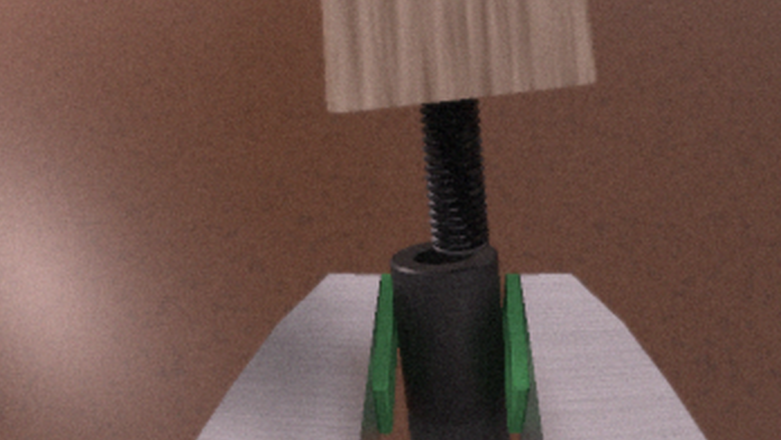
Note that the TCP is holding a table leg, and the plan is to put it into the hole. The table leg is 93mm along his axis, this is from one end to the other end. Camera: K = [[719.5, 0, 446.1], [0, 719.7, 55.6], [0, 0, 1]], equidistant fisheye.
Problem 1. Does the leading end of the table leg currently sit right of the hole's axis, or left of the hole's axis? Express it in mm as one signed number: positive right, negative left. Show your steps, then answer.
Tip at [460, 244], hole at [443, 254]
Gap along the axis ≈ 2.9 mm
Pushed straight in, it lands at [462, 265]
Its miss has a component of 18.2 px right
Scale that way ≈ 7.21 px/mm
Offset = 18.2 / 7.21 = 2.5 mm
=> 2.5

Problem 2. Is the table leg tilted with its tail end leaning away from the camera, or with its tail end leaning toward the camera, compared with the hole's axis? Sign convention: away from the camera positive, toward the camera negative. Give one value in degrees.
-6

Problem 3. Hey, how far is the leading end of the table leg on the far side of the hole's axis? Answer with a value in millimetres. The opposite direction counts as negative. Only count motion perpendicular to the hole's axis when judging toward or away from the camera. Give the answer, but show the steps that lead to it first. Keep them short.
Tip at [460, 244], hole at [443, 254]
Gap along the axis ≈ 2.9 mm
Pushed straight in, it lands at [462, 265]
Its miss has a component of 12.7 px toward the camera
Scale that way ≈ 2.19 px/mm
Offset = 12.7 / 2.19 = 5.8 mm
=> -5.8
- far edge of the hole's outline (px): [443, 245]
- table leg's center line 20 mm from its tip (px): [448, 99]
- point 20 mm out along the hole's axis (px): [431, 116]
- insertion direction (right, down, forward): [0.08, 1.00, 0.03]
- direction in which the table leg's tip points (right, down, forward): [0.08, 0.99, 0.14]
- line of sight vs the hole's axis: 73°
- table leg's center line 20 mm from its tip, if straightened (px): [448, 97]
